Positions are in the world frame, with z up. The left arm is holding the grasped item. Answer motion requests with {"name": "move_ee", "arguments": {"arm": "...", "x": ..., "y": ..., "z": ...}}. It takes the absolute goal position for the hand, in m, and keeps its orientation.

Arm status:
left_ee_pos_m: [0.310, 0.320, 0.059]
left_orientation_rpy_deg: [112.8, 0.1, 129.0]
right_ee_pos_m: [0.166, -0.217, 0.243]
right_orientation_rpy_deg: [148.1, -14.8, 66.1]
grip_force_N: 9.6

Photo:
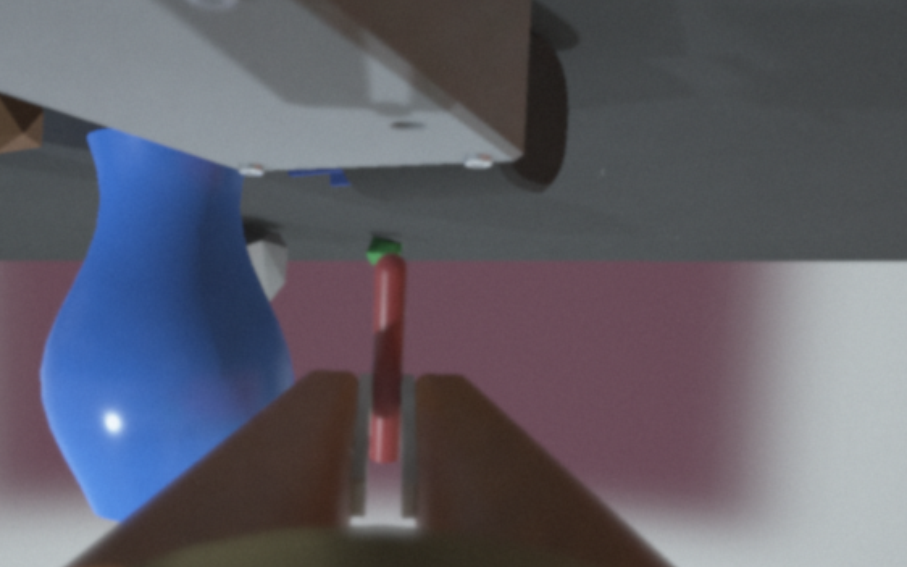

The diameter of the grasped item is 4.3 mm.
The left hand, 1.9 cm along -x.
{"name": "move_ee", "arguments": {"arm": "left", "x": 0.291, "y": 0.320, "z": 0.059}}
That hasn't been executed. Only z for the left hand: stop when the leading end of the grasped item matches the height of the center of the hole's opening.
{"name": "move_ee", "arguments": {"arm": "left", "x": 0.310, "y": 0.320, "z": 0.043}}
